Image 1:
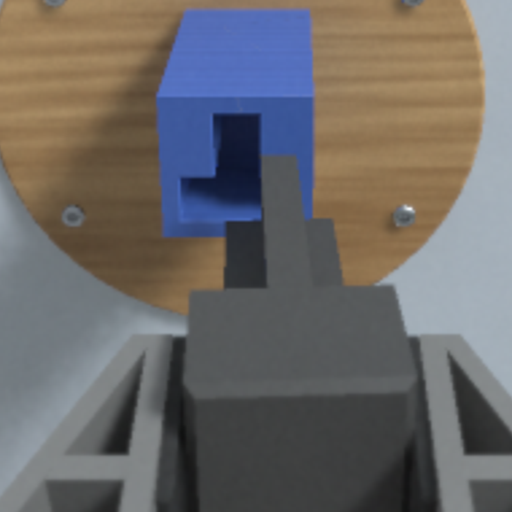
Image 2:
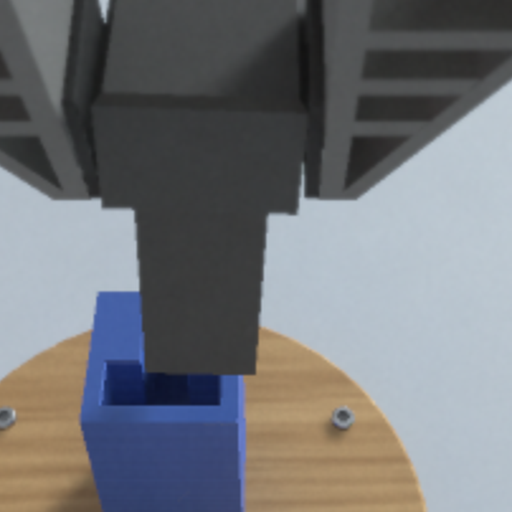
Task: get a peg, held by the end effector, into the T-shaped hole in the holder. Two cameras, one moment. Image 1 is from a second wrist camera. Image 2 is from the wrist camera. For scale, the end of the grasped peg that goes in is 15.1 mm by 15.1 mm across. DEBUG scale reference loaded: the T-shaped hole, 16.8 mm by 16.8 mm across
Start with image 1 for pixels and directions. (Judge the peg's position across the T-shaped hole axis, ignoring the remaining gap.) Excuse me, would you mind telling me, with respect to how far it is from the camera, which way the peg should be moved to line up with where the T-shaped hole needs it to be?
Nearer the camera
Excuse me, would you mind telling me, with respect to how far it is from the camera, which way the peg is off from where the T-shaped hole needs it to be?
Too far from the camera
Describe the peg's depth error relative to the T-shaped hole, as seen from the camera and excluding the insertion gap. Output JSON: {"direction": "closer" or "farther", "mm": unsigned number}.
{"direction": "farther", "mm": 0.8}
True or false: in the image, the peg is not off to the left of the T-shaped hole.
True
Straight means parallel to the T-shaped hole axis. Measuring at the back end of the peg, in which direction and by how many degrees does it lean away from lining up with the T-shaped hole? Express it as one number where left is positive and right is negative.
-3°
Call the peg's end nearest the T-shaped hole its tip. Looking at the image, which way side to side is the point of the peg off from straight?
Left
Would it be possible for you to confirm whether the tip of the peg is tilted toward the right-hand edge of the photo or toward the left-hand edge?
It is tilted toward the left-hand edge.
